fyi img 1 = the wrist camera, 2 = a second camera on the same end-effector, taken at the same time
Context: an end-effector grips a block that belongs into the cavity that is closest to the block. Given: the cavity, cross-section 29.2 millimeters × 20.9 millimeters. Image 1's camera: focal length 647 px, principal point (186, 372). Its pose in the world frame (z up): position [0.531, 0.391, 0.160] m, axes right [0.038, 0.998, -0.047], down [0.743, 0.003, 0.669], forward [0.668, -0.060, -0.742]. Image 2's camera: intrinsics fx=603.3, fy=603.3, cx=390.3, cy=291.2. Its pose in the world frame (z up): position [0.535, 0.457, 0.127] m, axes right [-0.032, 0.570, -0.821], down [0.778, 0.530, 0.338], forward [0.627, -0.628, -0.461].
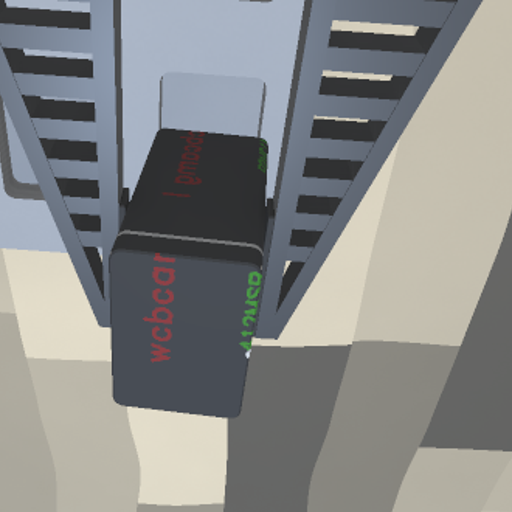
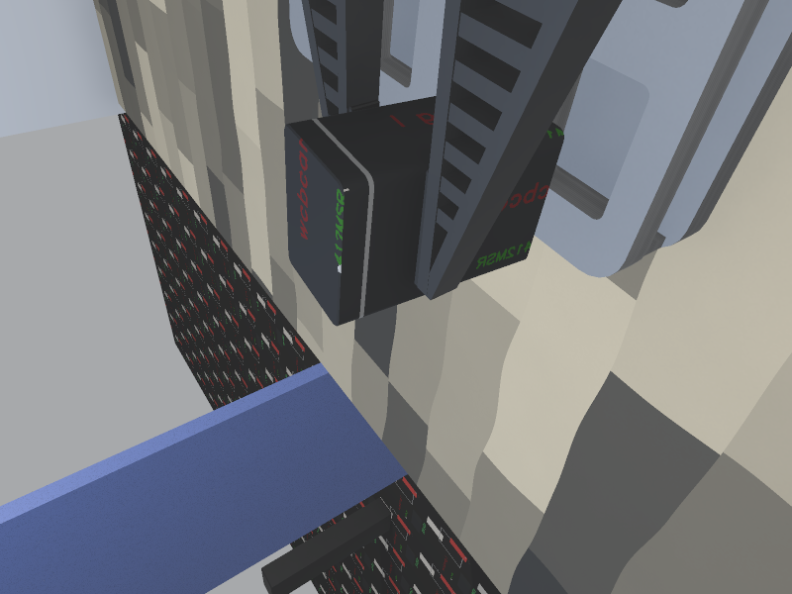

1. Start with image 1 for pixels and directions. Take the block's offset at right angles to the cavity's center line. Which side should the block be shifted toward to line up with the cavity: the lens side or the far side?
the lens side

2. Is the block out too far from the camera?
Yes

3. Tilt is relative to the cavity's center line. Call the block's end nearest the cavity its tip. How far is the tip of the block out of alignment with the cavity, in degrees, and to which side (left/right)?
3.8 degrees, right

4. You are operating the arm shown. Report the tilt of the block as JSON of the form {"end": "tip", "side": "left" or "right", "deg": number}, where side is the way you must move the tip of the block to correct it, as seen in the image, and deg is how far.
{"end": "tip", "side": "left", "deg": 3.8}

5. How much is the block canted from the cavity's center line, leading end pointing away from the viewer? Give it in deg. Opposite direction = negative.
0.4

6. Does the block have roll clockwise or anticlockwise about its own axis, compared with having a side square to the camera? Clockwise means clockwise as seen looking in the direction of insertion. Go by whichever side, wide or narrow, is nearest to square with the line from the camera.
Anticlockwise

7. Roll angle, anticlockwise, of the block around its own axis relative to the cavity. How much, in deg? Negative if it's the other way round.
0.0

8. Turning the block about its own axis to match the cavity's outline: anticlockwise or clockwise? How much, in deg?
0.0°

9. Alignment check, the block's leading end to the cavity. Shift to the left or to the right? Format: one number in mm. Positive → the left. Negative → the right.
0.2
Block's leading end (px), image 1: (206, 206)
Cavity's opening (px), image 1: (208, 148)
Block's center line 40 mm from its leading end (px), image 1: (181, 337)
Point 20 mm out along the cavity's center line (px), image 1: (205, 192)
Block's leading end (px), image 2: (510, 175)
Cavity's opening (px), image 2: (583, 137)
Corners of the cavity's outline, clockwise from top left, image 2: (565, 45), (653, 89), (599, 223), (529, 174)
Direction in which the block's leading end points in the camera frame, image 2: [0.86, -0.29, 0.43]
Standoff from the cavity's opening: 19.5 mm
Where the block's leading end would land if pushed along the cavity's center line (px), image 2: (580, 151)
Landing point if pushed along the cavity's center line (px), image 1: (208, 162)

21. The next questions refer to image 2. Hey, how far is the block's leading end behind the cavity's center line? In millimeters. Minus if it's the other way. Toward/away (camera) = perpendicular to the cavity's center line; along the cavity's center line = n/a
1.7

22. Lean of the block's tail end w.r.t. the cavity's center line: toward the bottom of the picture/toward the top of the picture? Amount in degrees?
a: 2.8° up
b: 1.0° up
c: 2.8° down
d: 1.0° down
a

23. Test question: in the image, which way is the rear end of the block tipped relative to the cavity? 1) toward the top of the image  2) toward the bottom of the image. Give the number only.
1
